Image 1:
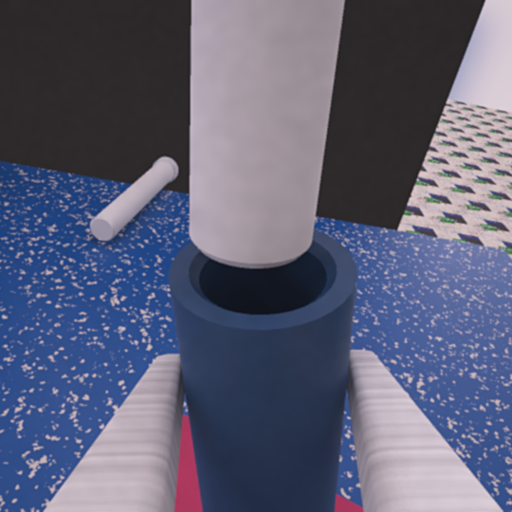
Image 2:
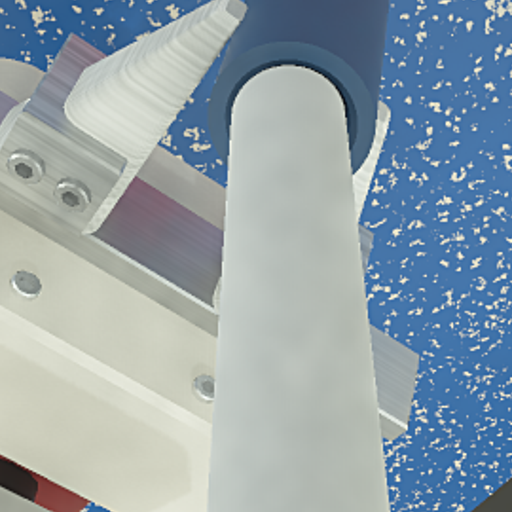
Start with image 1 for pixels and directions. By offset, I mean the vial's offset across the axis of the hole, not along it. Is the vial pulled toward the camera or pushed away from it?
pushed
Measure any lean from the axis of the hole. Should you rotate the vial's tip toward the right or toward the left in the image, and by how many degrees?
Toward the right, 5.6°
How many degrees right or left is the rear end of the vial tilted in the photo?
5.6° right.
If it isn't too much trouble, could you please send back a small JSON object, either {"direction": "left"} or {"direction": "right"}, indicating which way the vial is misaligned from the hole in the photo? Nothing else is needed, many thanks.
{"direction": "left"}
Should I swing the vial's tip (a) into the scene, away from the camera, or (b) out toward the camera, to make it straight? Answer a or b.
a
